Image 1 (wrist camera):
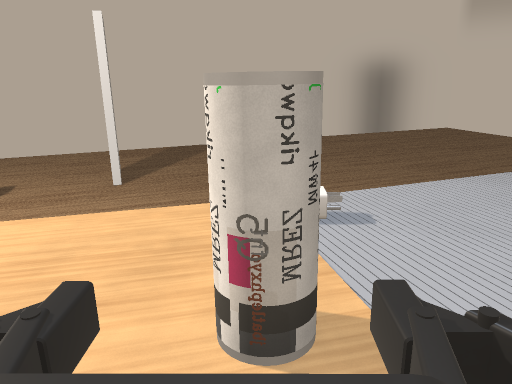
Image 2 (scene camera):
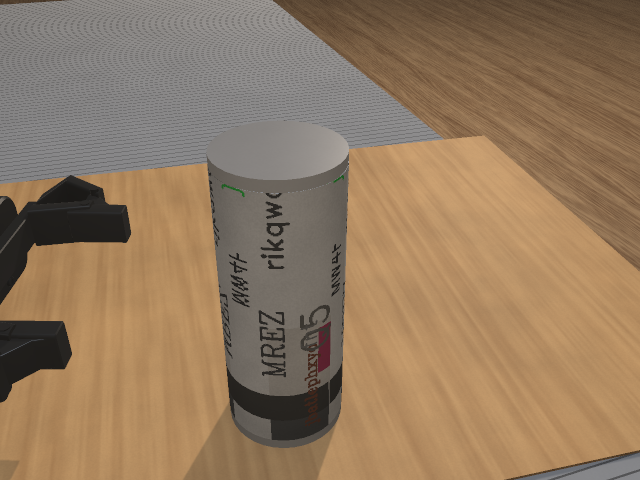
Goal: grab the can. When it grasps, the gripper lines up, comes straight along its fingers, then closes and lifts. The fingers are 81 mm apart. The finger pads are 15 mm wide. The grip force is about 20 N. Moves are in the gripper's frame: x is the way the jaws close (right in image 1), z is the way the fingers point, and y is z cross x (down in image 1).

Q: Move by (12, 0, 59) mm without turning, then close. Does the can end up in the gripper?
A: No.

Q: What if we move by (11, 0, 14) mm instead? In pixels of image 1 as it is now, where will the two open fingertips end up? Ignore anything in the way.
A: (147, 283) and (394, 281)

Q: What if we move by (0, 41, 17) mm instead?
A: (131, 378) and (351, 378)

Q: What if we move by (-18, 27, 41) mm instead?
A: (102, 308) and (296, 307)

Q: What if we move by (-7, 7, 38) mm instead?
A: (120, 268) and (325, 267)

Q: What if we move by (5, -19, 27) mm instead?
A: (136, 215) and (368, 212)
